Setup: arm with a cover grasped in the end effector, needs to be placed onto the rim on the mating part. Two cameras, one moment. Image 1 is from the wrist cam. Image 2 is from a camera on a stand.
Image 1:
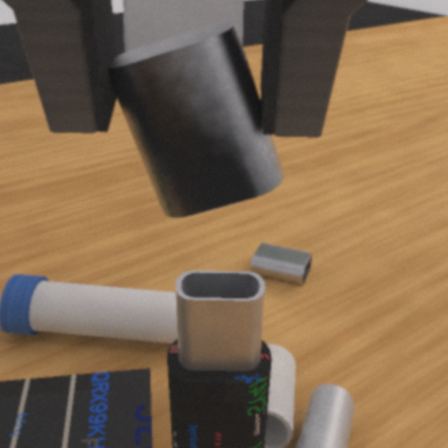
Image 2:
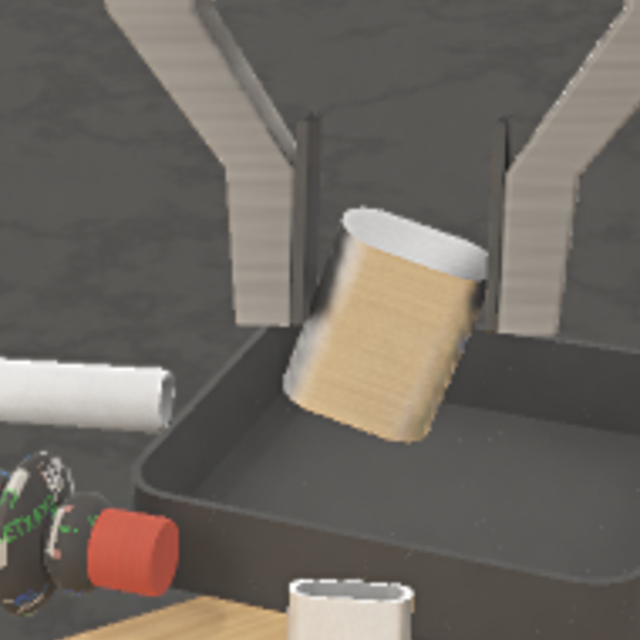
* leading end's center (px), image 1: (223, 192)
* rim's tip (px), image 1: (220, 285)
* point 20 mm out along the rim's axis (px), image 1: (221, 217)
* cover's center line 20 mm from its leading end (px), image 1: (188, 97)
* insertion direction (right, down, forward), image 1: [-0.02, 0.84, 0.54]
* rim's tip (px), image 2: (350, 590)
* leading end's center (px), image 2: (354, 406)
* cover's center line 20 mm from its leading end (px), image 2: (396, 300)
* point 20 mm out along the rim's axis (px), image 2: (353, 473)
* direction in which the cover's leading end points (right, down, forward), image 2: [-0.23, 0.77, 0.60]
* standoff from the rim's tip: 2.99 cm
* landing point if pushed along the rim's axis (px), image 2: (350, 581)
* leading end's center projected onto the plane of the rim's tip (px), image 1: (222, 299)
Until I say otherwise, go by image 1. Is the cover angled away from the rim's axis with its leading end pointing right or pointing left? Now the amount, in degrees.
19 degrees right
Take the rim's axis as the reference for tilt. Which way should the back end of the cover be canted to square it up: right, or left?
It should be canted right.
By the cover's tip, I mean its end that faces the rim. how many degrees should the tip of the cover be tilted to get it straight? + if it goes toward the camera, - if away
-14°
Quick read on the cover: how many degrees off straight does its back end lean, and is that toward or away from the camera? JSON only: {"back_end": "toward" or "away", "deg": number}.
{"back_end": "away", "deg": 14}
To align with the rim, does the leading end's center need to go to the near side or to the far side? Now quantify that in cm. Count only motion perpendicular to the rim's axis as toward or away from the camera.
0.40 cm to the far side
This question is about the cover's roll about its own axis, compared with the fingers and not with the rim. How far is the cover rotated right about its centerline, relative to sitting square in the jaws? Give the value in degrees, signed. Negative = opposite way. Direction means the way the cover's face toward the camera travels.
-2
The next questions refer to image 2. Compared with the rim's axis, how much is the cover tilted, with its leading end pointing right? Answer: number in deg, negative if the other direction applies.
-17
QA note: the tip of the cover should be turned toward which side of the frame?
Right
